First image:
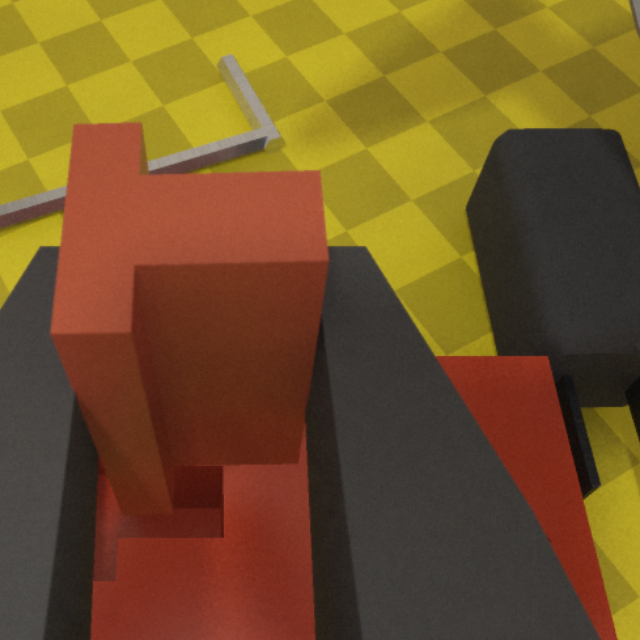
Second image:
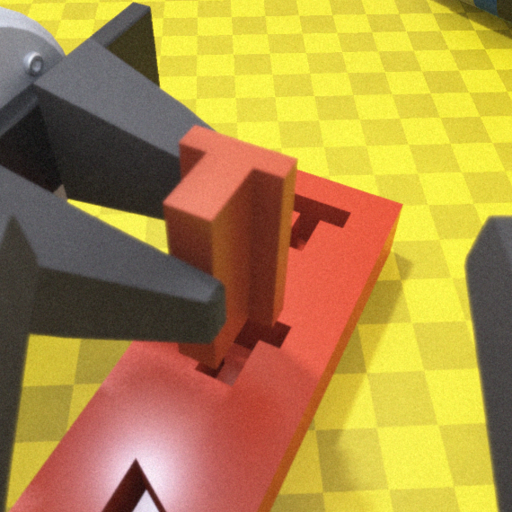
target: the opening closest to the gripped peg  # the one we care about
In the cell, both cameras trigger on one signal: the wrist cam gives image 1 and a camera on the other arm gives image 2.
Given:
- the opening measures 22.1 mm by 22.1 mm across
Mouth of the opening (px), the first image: (145, 501)
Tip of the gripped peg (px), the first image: (211, 430)
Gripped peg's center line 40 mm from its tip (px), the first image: (194, 236)
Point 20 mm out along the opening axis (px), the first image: (136, 447)
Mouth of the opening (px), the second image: (234, 343)
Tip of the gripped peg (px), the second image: (220, 325)
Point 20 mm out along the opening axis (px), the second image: (232, 295)
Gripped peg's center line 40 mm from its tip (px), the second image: (218, 186)
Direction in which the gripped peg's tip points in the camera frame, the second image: [-0.02, 0.68, 0.73]
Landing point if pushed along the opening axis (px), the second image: (223, 374)
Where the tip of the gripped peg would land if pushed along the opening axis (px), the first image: (210, 489)
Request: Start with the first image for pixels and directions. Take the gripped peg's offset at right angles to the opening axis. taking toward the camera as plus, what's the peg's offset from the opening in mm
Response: -0.9 mm
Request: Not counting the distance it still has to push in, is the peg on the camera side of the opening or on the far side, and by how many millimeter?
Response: On the far side, 0.9 mm.
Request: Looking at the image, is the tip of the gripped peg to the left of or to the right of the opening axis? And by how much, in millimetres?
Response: Right, 9.3 mm
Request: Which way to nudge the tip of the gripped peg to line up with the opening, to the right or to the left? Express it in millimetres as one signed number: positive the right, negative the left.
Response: -9.3
